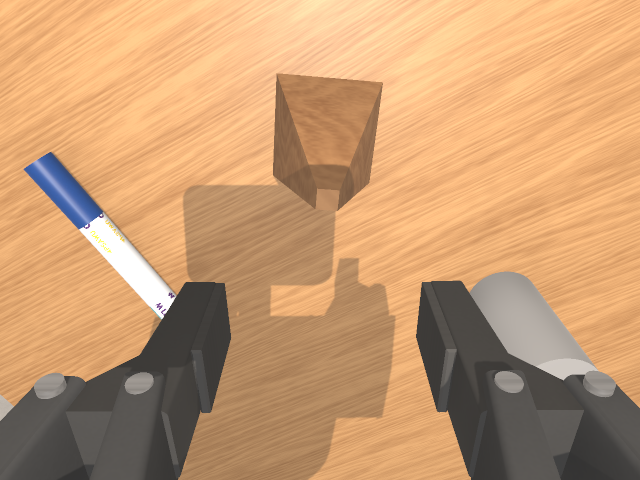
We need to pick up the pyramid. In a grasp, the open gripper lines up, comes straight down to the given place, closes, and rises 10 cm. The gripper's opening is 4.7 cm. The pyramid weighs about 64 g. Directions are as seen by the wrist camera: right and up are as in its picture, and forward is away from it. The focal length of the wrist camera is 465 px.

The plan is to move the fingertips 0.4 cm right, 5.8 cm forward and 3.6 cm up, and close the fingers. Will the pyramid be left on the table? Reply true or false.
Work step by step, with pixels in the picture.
Open fingertips: (270, 191) and (396, 190)
Their height above the table: 8.2 cm
Way in: clear.
The fingers overlap it by 1.5 cm from their tips.
Width at the pads: 1.5 cm
Once gripped, the pads press on it about 15° from head-on.
Weight: about 64 g
Center of mass: (325, 145), 0.1 cm horizontally from the middle of where it's gripped
The pads can hold that.
Answer: false

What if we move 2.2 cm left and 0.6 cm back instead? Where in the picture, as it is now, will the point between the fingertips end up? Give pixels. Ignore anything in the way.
(231, 313)

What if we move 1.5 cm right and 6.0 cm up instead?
(385, 66)
